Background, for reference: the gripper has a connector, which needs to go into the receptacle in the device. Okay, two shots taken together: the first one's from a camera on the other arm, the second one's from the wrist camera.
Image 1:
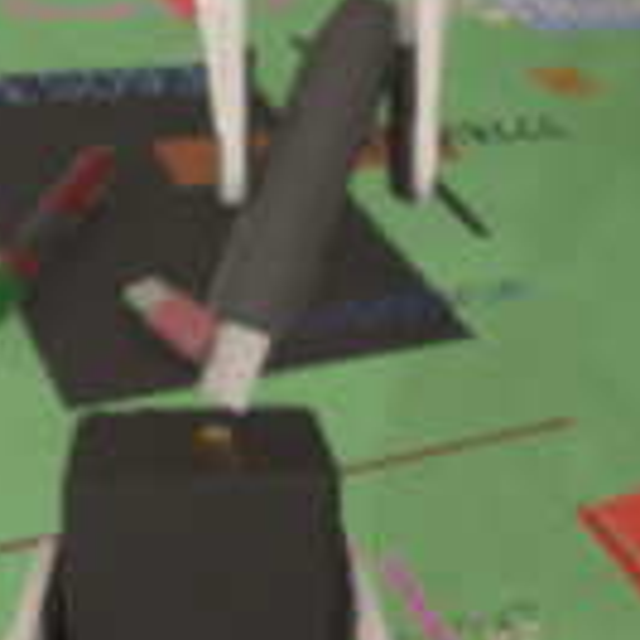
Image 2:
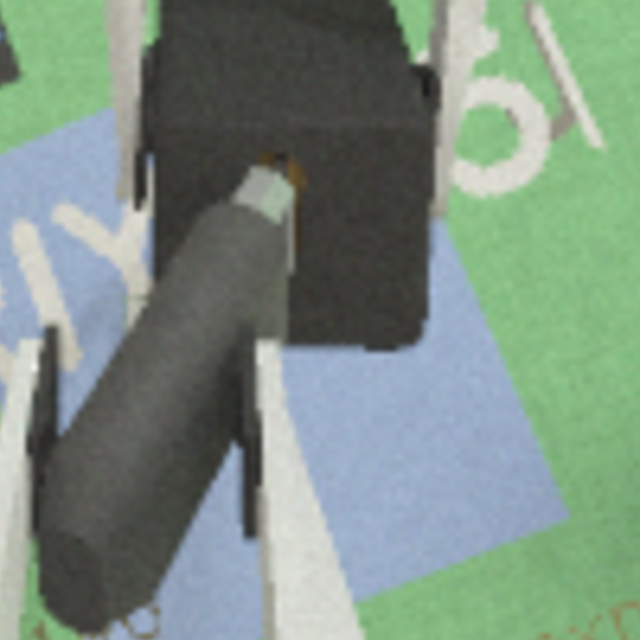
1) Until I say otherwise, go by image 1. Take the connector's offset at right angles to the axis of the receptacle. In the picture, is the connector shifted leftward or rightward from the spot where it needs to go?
It's shifted rightward.

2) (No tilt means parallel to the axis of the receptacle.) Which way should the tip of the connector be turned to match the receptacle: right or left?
Right

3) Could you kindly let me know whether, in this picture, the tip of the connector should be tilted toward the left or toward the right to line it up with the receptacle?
The tip should be tilted toward the right.

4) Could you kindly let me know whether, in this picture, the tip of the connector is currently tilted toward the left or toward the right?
The tip is tilted toward the left.

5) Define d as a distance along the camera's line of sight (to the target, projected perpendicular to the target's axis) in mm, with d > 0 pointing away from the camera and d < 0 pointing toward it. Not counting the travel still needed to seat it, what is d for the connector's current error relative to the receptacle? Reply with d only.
-2

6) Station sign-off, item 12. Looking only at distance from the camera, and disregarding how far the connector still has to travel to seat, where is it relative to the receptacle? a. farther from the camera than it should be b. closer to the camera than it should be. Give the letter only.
b

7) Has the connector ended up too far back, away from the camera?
No

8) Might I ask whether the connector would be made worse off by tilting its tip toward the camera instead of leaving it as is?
Yes

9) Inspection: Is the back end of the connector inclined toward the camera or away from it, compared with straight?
The back end is inclined 13° away from the camera.
